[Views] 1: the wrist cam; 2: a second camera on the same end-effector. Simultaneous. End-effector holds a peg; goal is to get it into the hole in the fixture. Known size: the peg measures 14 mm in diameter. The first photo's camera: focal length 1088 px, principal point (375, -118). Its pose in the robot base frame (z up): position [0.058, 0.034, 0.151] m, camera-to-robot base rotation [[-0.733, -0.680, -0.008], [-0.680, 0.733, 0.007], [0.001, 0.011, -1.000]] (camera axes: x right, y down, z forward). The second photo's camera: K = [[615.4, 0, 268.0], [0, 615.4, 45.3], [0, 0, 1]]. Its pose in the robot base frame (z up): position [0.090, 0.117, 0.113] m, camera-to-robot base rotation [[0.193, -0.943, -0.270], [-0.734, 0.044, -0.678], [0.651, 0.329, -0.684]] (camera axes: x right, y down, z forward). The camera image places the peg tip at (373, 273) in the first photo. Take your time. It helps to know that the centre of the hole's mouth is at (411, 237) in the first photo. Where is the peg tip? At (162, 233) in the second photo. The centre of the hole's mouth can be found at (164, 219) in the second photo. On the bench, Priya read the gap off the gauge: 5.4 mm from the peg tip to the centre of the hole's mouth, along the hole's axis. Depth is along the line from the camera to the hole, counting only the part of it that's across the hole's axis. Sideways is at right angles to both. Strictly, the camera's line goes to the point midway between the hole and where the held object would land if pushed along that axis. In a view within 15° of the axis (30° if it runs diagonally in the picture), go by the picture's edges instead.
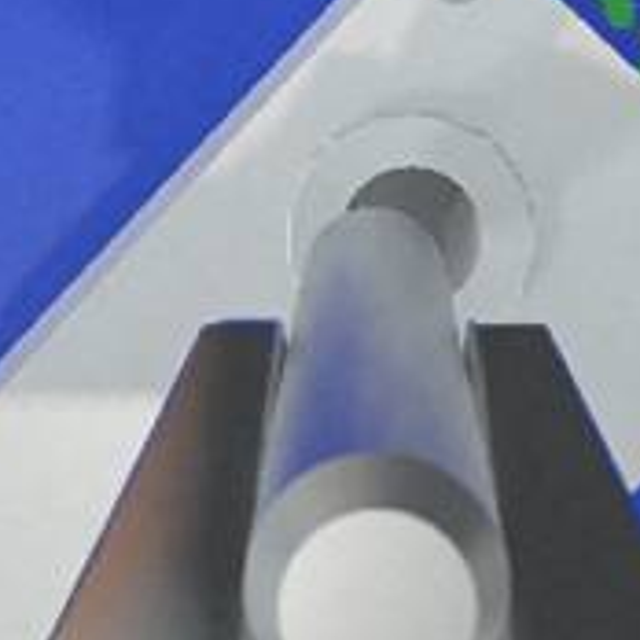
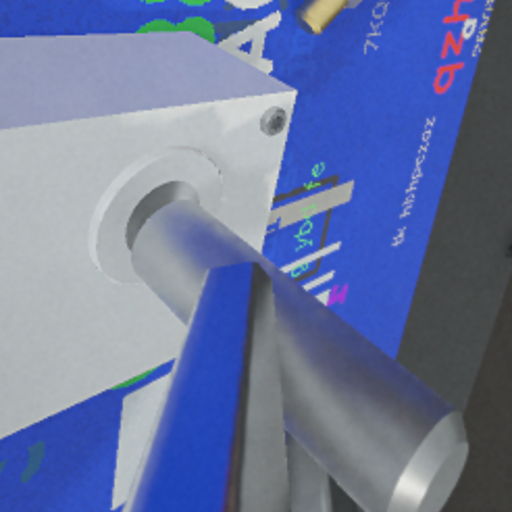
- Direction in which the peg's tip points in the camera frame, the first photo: [0.00, 0.03, 1.00]
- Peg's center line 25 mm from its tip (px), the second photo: (268, 329)
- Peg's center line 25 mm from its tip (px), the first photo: (375, 383)

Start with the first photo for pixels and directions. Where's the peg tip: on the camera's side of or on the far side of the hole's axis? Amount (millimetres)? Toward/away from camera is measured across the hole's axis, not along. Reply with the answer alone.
1.5 mm to the far side

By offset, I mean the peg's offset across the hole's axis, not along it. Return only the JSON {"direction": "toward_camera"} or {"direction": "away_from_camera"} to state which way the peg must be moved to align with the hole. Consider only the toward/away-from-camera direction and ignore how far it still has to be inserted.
{"direction": "toward_camera"}

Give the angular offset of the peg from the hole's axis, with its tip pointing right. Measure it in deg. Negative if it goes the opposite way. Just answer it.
0
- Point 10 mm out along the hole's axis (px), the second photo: (197, 251)
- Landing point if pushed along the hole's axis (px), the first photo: (373, 254)
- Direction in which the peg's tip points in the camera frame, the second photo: [-0.68, -0.31, 0.67]

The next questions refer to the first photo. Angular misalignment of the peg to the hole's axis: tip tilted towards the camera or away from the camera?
Away

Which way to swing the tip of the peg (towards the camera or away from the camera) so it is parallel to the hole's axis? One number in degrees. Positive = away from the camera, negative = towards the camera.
-2
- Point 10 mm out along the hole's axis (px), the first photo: (414, 273)
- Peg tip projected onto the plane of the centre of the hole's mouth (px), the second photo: (145, 216)
